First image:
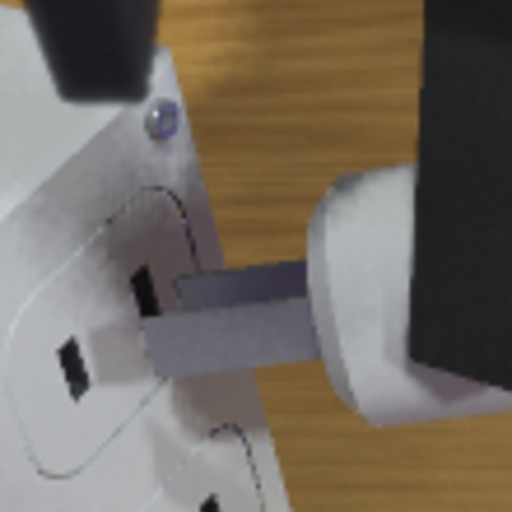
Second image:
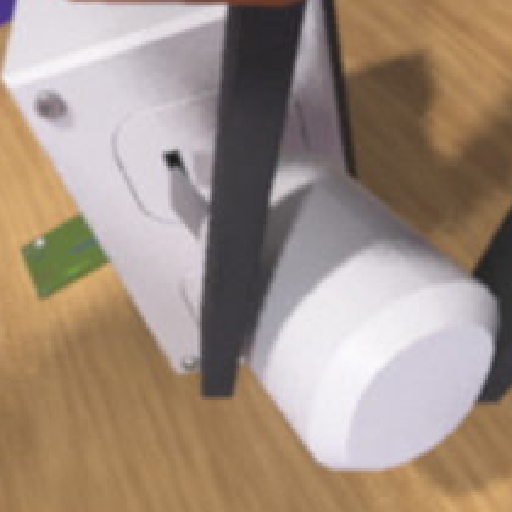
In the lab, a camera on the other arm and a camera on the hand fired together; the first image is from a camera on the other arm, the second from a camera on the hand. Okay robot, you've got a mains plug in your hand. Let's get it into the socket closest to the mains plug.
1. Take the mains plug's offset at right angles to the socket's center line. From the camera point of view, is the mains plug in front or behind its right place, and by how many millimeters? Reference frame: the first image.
In front, 2.4 mm

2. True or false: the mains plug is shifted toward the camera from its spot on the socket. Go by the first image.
True

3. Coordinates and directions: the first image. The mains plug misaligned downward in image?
No

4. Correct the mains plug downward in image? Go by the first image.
Yes

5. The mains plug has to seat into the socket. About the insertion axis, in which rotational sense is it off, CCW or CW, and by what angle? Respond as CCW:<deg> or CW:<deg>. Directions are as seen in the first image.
CW:20

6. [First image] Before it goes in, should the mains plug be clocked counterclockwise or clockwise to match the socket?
counterclockwise

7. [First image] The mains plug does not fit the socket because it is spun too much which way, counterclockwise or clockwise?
clockwise

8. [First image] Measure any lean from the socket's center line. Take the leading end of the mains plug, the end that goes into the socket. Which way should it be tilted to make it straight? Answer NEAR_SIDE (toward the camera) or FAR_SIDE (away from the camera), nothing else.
FAR_SIDE

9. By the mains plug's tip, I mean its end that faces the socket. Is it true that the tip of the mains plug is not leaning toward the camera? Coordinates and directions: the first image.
No

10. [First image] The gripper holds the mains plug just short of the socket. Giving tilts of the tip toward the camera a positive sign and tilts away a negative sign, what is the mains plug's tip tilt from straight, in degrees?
+12°

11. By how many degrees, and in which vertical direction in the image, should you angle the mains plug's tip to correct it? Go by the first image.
24° up

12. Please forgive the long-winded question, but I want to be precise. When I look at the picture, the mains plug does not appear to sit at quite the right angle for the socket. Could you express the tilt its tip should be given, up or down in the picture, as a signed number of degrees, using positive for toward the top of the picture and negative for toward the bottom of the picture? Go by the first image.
+24°

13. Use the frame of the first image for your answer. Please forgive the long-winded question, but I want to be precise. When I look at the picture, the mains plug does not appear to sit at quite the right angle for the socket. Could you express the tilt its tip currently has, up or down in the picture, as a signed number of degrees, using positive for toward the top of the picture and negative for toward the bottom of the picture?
-24°
